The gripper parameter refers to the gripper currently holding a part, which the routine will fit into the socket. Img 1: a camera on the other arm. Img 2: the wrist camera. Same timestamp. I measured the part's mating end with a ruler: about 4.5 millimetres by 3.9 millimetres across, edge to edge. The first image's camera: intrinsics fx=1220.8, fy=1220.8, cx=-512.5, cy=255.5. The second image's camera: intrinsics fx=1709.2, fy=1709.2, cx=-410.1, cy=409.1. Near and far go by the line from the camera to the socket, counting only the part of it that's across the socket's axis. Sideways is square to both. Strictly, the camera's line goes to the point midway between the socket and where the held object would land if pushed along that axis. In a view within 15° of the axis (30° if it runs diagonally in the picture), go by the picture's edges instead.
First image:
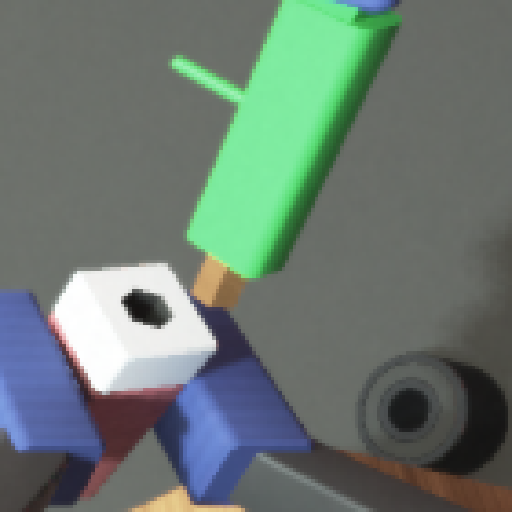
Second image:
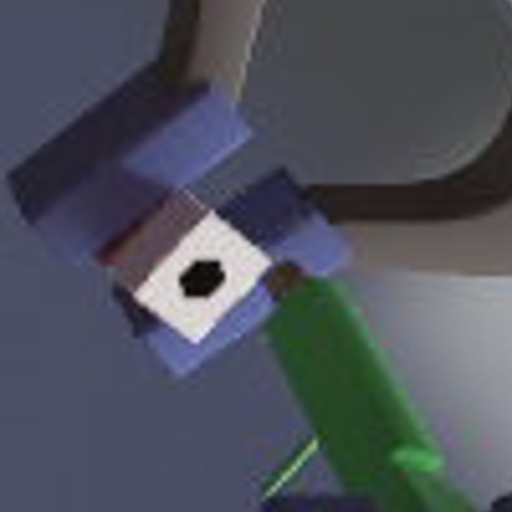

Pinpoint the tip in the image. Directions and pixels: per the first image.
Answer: (214, 295)
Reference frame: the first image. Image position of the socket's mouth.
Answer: (147, 308)
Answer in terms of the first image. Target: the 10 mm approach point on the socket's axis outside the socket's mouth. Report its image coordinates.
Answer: (190, 249)
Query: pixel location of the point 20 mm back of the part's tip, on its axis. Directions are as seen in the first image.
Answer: (291, 123)
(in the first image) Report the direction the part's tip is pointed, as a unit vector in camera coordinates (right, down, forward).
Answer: [0.02, 0.79, 0.61]
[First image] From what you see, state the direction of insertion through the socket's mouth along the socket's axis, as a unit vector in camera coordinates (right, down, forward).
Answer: [-0.02, 0.63, 0.77]
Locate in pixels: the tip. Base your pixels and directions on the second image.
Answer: (282, 276)
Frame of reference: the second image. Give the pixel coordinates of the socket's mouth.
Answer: (202, 279)
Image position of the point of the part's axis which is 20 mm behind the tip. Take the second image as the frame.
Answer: (349, 400)
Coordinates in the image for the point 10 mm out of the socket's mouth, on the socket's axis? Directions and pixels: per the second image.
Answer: (244, 319)
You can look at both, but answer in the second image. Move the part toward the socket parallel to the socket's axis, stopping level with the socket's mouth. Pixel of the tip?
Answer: (240, 240)
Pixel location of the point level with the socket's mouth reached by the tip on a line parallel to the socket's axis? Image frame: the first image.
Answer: (171, 350)
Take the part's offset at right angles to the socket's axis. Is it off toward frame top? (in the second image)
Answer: Yes
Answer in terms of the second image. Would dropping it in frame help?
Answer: Yes
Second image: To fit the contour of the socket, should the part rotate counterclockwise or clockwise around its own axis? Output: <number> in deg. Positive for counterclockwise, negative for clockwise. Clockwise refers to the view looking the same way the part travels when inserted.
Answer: -15
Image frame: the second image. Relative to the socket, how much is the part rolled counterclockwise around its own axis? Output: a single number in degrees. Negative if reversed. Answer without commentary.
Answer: 15
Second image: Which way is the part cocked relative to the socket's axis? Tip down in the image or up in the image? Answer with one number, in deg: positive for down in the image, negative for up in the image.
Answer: -13
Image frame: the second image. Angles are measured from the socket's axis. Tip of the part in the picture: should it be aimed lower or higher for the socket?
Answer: lower
